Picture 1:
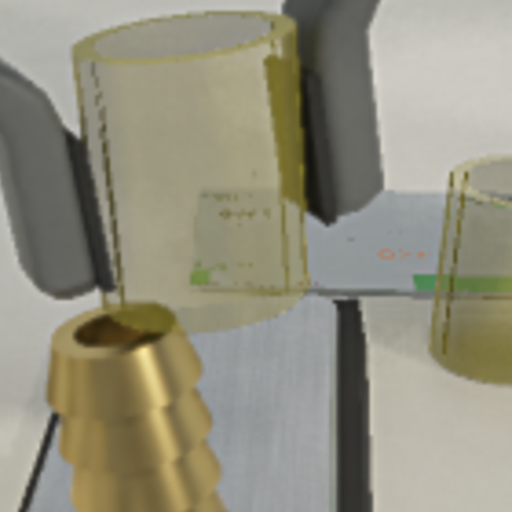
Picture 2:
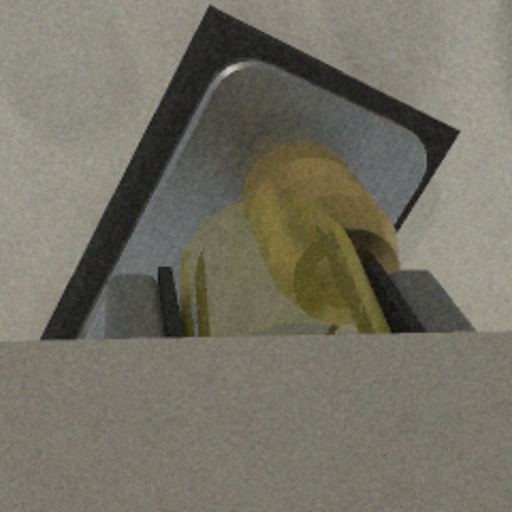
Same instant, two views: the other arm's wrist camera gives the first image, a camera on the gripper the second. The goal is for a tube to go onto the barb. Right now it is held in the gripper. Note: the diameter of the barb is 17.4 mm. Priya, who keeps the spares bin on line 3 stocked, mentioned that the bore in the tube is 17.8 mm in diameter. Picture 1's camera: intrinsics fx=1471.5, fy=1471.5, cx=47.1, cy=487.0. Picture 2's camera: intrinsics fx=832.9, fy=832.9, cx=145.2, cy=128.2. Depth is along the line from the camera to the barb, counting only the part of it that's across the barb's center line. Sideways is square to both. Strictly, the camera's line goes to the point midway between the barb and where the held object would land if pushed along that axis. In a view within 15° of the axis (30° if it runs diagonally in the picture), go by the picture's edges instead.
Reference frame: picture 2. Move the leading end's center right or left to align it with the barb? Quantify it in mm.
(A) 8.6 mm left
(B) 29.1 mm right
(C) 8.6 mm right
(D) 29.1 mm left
C
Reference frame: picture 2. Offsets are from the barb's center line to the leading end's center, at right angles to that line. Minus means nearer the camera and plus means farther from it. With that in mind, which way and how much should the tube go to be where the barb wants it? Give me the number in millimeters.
+5.6 mm
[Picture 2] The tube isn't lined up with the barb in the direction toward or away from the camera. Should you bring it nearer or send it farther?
Farther
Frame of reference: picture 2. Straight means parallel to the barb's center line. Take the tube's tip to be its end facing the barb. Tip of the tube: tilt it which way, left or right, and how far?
5° to the left
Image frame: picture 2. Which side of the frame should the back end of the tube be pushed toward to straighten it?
Right
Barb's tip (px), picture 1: (113, 328)
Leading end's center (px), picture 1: (204, 294)
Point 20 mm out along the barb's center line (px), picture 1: (75, 148)
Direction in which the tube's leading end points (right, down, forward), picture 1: [0.13, 0.88, 0.46]
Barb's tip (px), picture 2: (346, 277)
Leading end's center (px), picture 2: (268, 276)
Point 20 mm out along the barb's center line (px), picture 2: (403, 375)
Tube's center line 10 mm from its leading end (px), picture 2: (278, 322)
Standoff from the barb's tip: 1.1 mm
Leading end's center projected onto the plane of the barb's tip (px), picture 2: (266, 272)
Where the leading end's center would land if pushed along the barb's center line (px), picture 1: (205, 303)
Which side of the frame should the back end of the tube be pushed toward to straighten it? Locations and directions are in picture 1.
Left
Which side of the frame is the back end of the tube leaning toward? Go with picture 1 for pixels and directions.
Right
